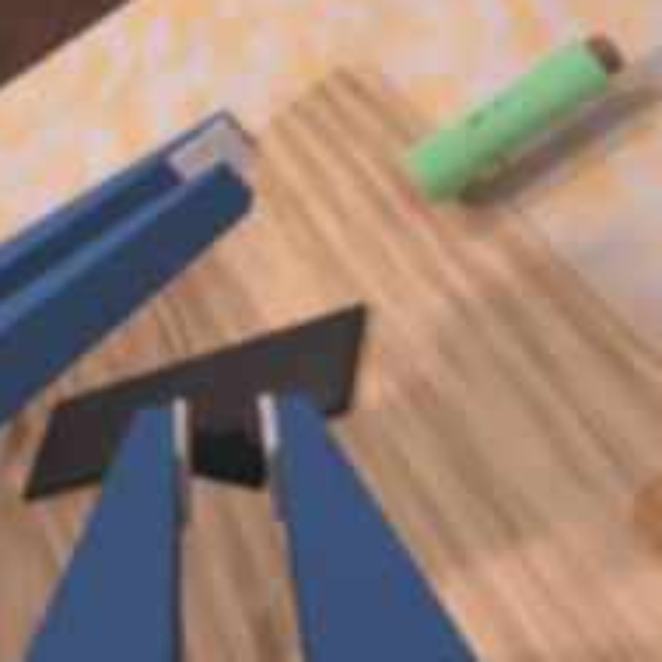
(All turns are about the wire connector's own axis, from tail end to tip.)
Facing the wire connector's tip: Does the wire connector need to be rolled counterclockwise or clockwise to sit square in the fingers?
Clockwise
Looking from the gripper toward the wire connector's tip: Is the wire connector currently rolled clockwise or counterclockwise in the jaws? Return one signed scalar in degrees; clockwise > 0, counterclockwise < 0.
17.6
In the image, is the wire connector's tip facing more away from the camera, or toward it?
Away
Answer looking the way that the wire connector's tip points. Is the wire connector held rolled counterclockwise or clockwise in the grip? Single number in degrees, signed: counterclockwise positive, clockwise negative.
-17.6
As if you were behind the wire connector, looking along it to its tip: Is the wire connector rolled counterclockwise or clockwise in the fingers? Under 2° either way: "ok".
Clockwise
